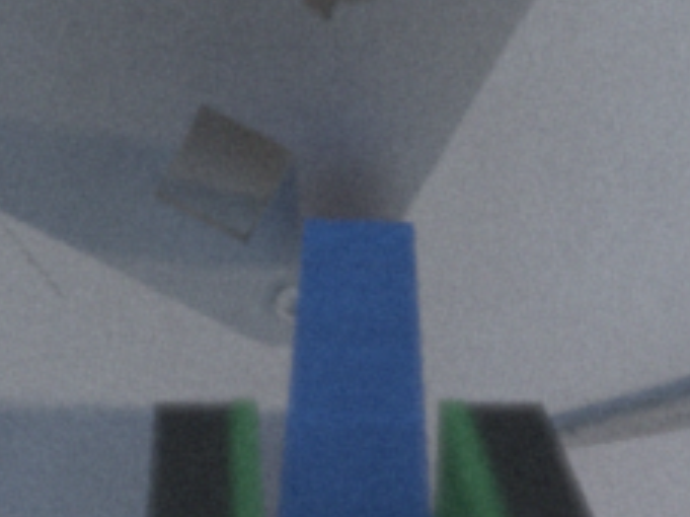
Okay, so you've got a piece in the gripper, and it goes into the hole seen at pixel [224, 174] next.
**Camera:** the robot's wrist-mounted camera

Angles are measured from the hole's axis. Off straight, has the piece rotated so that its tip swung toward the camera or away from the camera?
Toward the camera
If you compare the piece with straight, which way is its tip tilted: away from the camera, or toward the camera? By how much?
Toward the camera, 4 degrees
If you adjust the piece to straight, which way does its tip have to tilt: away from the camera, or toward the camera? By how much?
Away from the camera, 4 degrees
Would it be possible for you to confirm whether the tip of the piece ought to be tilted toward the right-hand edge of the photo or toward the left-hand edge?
It ought to be tilted toward the left-hand edge.
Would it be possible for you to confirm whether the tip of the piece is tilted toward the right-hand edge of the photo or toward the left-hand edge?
It is tilted toward the right-hand edge.
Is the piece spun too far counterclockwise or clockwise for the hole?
Counterclockwise
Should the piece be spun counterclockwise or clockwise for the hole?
Clockwise
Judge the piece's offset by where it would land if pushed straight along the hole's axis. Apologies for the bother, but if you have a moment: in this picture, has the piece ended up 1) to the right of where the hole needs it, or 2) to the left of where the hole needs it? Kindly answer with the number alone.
1
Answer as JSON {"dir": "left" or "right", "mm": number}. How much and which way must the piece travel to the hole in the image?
{"dir": "left", "mm": 11}
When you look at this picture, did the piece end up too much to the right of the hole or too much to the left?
right
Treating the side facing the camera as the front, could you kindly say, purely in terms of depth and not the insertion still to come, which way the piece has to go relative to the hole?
Toward the front
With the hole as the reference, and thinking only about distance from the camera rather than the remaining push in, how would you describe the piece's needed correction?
Closer to the camera
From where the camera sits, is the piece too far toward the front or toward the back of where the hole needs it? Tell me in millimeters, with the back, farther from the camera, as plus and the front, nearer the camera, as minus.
+9 mm
